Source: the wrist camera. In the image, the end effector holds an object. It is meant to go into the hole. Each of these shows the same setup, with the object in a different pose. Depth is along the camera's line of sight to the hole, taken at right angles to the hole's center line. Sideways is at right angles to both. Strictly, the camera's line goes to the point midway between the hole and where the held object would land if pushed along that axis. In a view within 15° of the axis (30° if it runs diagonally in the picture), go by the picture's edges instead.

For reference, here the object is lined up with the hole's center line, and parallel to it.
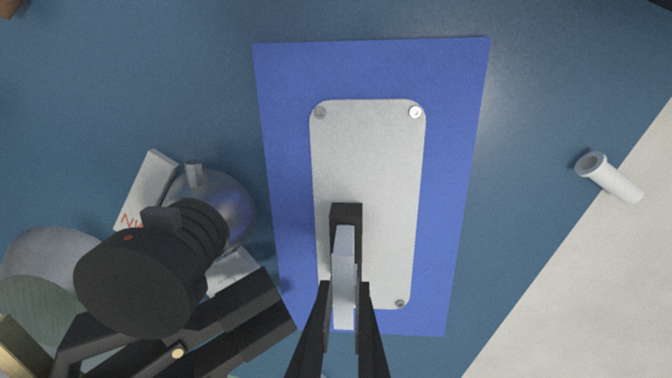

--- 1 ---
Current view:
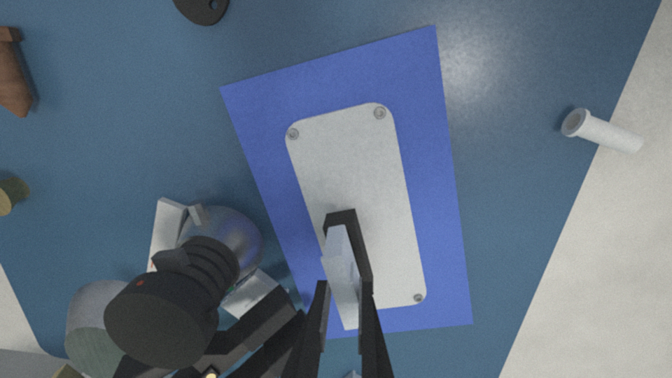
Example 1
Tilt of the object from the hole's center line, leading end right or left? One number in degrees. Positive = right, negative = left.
-2
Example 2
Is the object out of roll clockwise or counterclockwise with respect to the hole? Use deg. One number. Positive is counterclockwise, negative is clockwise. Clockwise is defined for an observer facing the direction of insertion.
0
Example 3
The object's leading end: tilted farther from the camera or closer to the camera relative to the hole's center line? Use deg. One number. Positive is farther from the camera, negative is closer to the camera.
0
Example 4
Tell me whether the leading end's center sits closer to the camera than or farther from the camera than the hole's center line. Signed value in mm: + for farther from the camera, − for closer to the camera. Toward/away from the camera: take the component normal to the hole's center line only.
-6
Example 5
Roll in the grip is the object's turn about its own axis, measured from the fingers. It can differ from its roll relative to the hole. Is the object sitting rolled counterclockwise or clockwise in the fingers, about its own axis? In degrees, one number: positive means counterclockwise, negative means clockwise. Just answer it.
14

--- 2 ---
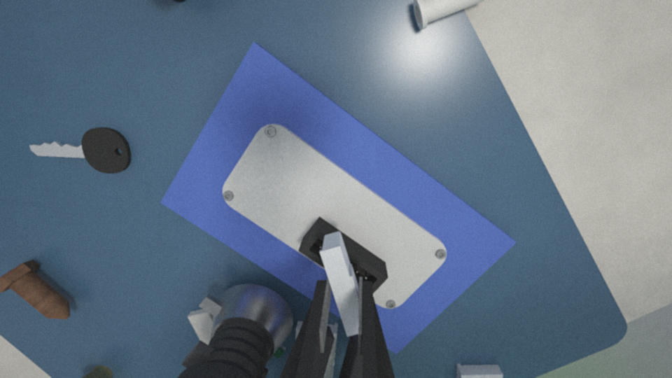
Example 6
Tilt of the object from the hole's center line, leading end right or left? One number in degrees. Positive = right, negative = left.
-2
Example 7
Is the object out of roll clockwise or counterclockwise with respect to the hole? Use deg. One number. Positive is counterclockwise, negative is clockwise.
-36
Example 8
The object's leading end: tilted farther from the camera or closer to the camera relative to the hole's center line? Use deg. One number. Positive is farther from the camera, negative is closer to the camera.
10
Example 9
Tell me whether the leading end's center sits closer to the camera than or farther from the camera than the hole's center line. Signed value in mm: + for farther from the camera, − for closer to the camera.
0
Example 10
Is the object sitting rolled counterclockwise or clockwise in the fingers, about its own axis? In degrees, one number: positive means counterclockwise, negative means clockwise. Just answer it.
17

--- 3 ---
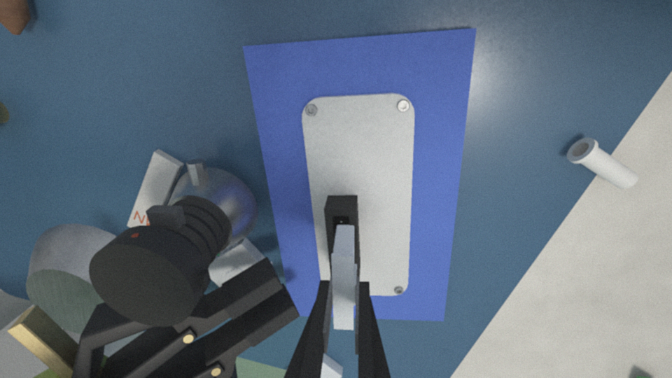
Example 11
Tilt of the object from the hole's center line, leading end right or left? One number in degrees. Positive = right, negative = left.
-1
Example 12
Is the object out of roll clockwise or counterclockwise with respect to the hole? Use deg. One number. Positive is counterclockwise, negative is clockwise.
-2
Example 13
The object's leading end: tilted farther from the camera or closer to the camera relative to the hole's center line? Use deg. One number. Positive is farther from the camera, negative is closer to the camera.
3
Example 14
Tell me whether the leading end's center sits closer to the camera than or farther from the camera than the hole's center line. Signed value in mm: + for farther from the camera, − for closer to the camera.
0
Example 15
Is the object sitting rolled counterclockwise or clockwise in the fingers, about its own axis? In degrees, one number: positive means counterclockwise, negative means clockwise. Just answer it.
0

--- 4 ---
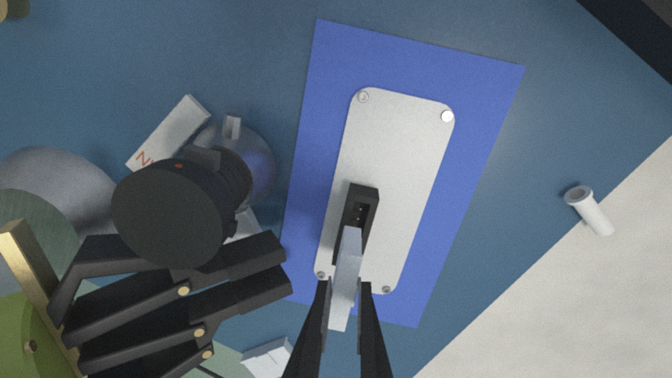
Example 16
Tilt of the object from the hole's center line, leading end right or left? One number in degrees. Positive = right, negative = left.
0
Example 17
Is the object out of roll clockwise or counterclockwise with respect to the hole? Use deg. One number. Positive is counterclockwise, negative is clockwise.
2
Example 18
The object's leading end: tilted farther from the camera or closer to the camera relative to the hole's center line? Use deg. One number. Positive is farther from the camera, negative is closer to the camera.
2
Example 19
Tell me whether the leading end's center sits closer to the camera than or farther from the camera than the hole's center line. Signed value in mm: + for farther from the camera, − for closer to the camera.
6
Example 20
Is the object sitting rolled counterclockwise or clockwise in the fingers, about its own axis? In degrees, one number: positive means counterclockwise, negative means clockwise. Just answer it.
-11

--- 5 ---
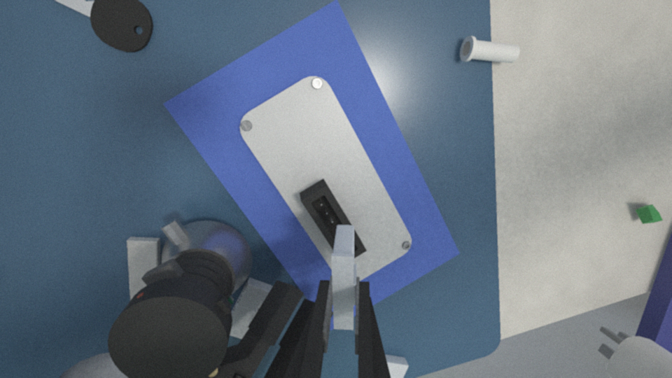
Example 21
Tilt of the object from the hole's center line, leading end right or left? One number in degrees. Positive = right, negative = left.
16
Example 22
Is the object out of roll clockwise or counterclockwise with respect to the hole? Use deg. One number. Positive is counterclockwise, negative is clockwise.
-28
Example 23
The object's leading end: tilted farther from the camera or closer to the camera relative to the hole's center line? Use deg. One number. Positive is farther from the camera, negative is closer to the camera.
-3
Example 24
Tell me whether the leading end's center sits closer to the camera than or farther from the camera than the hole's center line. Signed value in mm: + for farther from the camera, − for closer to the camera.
9
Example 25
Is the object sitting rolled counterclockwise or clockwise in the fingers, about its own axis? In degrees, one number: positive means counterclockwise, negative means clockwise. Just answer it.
0

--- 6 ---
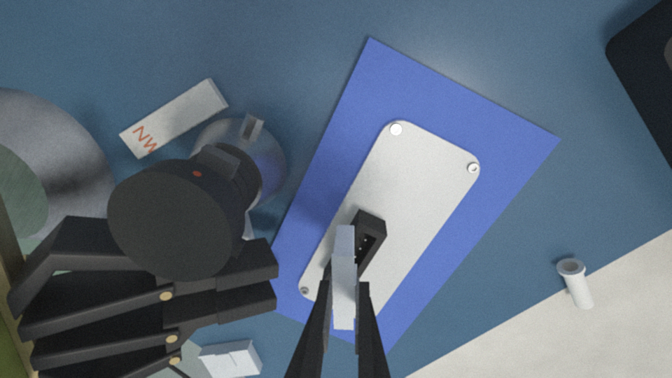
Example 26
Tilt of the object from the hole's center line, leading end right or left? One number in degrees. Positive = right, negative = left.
0
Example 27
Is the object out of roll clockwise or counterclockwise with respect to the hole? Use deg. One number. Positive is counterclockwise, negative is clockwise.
27
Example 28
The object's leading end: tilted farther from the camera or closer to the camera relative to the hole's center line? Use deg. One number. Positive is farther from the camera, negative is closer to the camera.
0
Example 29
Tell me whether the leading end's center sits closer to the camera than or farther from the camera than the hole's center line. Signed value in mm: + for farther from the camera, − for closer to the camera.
-7
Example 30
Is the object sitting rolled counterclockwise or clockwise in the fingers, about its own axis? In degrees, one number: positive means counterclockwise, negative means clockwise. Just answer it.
0
